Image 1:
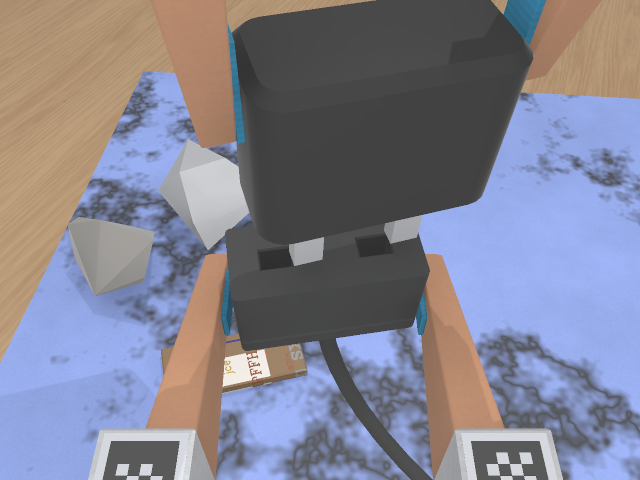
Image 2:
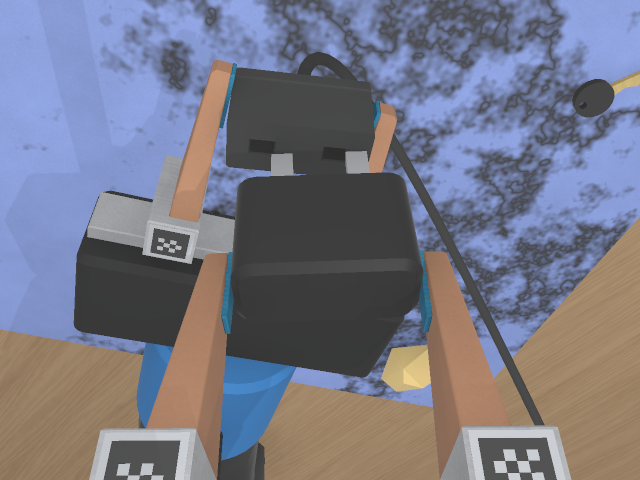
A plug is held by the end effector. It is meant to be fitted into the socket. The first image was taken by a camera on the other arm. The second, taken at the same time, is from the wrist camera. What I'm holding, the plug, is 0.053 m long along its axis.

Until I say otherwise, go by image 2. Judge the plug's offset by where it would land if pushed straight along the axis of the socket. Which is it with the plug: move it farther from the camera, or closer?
Move it closer to the camera, 0.9 mm.
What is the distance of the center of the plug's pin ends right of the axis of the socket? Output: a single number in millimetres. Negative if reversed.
6.1
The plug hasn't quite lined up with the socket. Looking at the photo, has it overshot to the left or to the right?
It has overshot to the right.
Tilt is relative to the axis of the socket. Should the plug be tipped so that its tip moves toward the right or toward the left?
Its tip should move toward the right.
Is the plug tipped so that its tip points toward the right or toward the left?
Its tip points toward the left.
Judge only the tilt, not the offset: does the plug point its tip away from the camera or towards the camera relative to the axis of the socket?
away
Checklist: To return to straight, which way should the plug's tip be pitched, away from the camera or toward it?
The tip should be pitched 3° toward the camera.
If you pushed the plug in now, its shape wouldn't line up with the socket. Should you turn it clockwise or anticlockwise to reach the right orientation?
Turn it clockwise.
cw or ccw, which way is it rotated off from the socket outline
ccw
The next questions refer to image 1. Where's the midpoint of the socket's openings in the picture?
(325, 251)
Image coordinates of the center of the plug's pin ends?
(353, 245)
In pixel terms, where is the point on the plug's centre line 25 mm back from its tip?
(364, 165)
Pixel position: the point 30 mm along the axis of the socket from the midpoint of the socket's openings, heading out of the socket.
(329, 160)
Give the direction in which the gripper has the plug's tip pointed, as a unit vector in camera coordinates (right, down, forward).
[-0.04, 0.61, 0.79]
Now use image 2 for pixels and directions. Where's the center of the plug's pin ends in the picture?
(319, 156)
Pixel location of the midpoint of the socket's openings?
(298, 151)
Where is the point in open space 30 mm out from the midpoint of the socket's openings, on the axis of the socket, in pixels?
(296, 226)
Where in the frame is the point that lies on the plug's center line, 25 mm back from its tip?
(322, 215)
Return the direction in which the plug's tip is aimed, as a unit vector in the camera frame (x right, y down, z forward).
[-0.04, -0.73, 0.68]
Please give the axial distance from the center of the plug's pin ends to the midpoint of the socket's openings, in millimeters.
1.3
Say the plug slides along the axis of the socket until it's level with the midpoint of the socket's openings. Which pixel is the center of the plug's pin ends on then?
(319, 153)
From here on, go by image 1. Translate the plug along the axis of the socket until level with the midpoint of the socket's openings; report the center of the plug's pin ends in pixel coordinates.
(353, 249)
